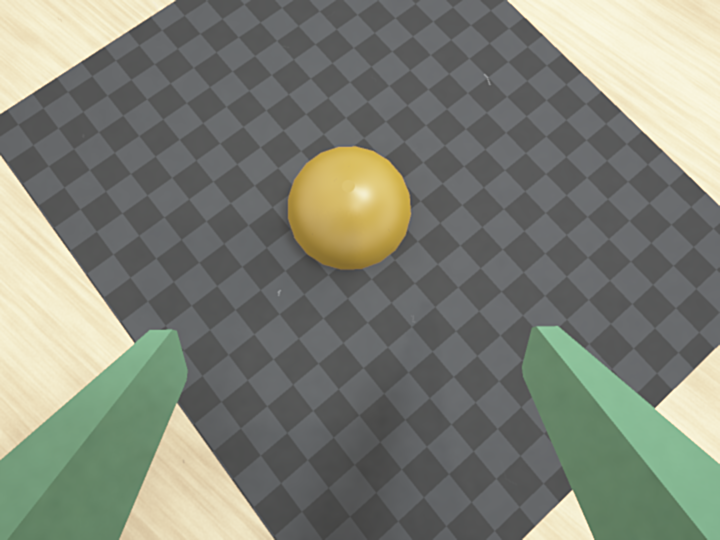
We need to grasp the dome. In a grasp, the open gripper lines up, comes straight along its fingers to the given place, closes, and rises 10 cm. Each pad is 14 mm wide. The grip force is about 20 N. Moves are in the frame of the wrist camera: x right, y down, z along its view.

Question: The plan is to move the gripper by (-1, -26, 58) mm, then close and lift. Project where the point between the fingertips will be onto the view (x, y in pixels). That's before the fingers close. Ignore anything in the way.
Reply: (354, 248)

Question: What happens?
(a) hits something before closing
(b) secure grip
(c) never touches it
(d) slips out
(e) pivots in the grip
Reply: d
